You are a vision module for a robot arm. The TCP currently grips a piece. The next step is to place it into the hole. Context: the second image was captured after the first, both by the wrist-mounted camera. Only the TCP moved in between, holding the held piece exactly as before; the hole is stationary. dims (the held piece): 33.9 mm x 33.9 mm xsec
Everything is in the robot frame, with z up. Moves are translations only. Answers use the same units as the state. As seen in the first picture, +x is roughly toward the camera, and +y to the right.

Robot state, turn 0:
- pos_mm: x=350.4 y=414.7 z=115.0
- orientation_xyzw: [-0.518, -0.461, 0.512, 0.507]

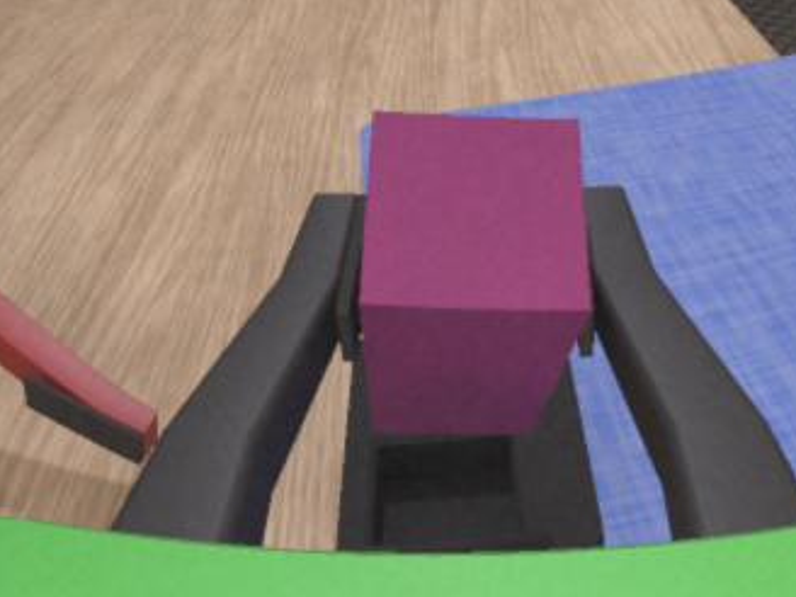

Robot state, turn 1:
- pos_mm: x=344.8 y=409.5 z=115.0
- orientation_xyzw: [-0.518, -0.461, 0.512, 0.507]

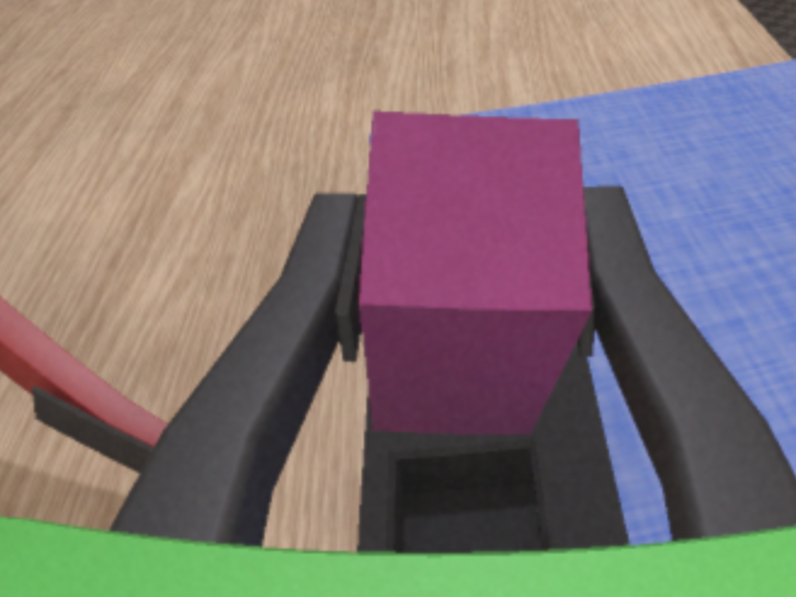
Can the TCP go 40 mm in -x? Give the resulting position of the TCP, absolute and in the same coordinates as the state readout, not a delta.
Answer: x=304.8 y=409.5 z=115.0

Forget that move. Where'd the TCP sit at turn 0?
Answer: x=350.4 y=414.7 z=115.0

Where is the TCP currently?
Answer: x=344.8 y=409.5 z=115.0
